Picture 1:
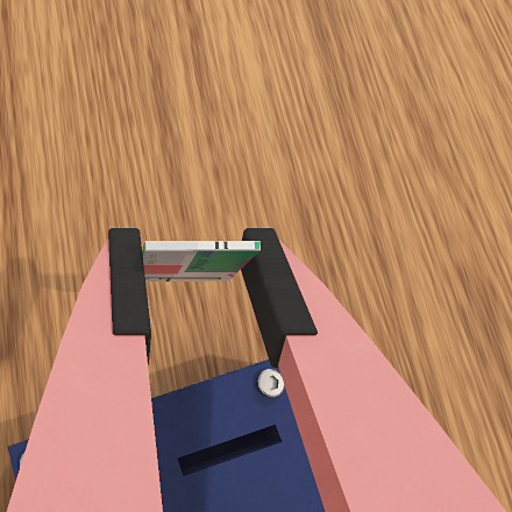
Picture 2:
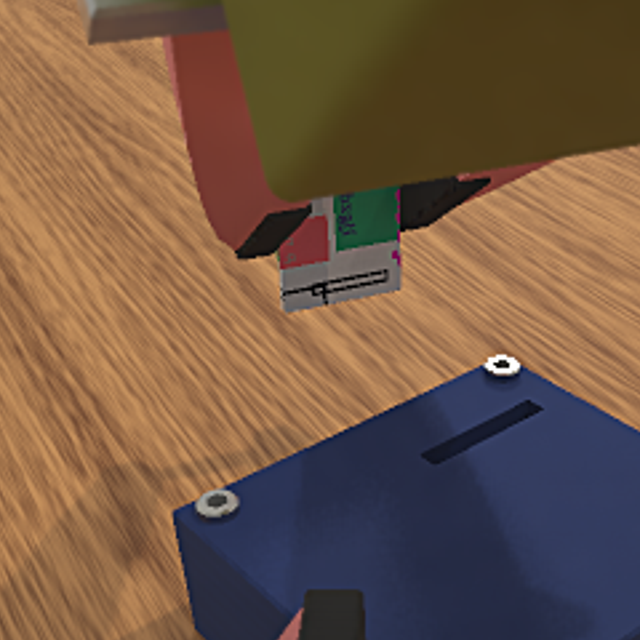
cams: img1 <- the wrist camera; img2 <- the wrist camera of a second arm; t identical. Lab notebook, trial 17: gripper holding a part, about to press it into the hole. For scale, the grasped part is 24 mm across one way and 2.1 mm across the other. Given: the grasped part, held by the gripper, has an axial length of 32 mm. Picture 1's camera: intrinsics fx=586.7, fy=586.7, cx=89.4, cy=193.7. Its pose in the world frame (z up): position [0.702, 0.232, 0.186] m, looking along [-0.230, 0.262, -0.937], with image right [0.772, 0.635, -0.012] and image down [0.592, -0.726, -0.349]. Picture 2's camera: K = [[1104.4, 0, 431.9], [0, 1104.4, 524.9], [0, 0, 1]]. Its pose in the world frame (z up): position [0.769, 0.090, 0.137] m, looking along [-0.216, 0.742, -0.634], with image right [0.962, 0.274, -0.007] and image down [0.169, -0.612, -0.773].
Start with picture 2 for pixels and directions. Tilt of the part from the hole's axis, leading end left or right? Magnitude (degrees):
left, 0.3°
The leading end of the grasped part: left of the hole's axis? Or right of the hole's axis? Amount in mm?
left, 25 mm
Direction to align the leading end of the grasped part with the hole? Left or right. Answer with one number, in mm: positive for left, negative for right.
-25
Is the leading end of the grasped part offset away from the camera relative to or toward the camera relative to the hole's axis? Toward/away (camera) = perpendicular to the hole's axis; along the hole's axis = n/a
away
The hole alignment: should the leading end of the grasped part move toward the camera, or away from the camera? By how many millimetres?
toward, 35 mm
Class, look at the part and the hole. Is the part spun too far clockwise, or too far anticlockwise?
clockwise
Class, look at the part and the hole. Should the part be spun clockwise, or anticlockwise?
anticlockwise
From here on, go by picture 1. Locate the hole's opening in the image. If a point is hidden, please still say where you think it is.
(229, 450)
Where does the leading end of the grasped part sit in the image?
(181, 277)
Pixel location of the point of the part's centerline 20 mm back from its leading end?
(193, 259)
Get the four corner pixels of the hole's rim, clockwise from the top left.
(177, 458), (275, 424), (282, 441), (183, 476)
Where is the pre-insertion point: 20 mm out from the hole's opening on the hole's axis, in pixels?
(249, 455)
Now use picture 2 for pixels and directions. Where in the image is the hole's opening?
(483, 431)
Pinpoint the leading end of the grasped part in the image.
(342, 299)
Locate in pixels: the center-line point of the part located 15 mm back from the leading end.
(338, 227)
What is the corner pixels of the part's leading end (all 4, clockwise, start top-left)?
(281, 309), (397, 285), (401, 290), (284, 314)
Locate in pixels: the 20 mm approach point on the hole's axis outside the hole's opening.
(486, 330)
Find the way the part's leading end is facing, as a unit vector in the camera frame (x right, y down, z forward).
[0.00, 0.77, 0.64]
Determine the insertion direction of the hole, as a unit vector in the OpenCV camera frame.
[0.01, 0.77, 0.63]
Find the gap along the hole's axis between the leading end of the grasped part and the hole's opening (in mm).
8 mm
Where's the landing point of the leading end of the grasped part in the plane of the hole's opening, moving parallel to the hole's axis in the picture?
(344, 335)
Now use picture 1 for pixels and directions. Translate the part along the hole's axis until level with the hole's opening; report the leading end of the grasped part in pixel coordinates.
(177, 283)
